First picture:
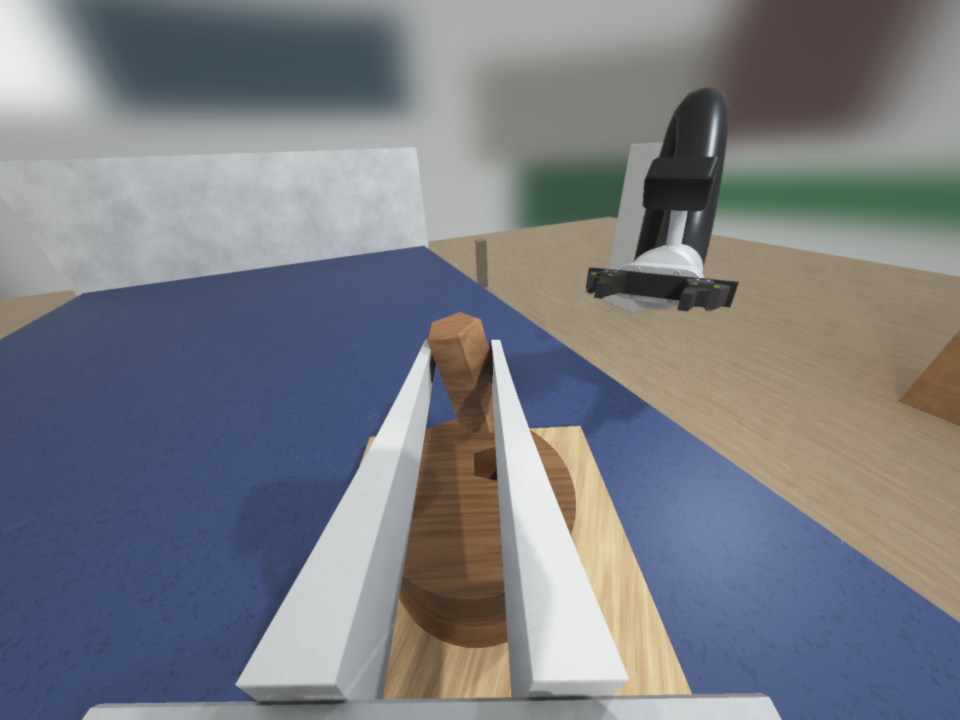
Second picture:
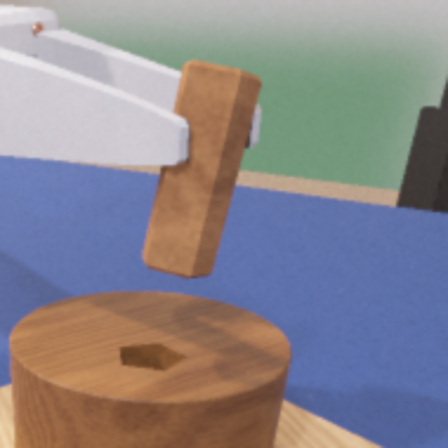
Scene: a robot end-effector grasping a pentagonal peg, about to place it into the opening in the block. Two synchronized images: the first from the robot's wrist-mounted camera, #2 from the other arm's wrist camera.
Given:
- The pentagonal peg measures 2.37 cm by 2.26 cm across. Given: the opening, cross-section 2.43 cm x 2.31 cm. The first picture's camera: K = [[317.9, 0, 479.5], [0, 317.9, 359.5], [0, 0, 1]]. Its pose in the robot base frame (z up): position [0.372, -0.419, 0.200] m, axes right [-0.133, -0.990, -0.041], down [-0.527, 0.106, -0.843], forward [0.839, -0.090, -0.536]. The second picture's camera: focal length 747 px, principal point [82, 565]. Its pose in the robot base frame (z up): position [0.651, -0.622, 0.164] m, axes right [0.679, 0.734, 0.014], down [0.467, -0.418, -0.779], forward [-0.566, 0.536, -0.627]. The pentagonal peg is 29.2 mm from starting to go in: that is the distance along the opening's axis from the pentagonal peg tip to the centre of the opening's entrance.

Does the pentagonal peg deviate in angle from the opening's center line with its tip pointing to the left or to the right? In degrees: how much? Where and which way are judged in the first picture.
12° right
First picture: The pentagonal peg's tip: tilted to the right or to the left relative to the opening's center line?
Right
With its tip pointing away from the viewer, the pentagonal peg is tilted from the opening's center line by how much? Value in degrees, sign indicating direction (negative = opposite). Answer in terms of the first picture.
0
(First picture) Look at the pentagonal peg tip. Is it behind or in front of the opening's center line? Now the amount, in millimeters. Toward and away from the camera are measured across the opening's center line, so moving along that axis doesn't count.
3.3 mm behind
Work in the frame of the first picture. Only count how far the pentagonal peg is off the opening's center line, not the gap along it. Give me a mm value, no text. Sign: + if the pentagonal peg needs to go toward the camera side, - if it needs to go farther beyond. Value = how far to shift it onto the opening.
3.3
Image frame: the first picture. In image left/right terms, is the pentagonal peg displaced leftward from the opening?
Yes
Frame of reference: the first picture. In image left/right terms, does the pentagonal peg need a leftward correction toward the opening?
No
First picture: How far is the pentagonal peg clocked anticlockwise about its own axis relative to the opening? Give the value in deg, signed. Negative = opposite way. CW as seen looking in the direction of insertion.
-1
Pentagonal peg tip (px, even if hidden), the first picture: [482, 419]
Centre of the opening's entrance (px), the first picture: [492, 463]
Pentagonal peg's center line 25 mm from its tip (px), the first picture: [469, 380]
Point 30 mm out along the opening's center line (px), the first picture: [491, 422]
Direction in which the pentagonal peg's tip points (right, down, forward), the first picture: [0.25, 0.82, 0.52]
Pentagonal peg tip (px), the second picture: [173, 270]
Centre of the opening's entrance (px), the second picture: [150, 356]
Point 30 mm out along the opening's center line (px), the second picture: [156, 267]
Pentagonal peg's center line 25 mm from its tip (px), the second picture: [193, 184]
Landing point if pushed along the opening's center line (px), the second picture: [165, 356]
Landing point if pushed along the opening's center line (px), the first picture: [484, 458]
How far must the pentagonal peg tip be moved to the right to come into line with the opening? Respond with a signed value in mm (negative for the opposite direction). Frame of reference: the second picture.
-5.4
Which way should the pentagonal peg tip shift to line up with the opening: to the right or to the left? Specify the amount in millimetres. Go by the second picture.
5.4 mm left
